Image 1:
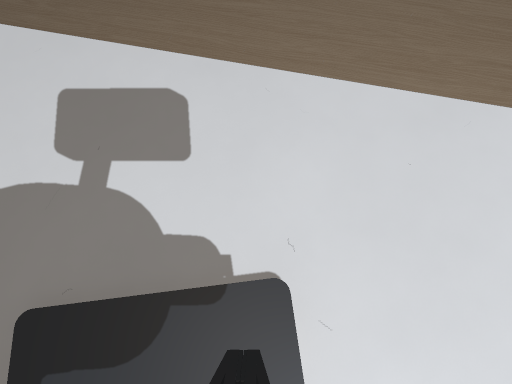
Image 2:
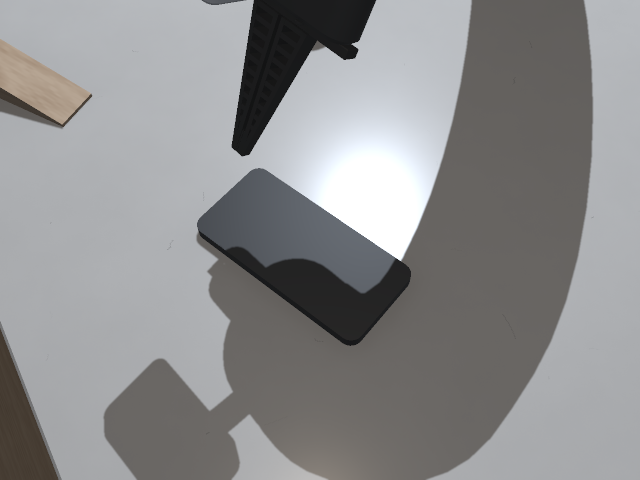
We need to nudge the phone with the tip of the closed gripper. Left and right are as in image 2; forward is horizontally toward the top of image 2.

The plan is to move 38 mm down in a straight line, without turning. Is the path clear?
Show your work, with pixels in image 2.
Path of the gripper's tip: (240, 151) to (246, 186)
Height above the table: 76 mm to 37 mm
Nothing is in the way.
Answer: Yes.
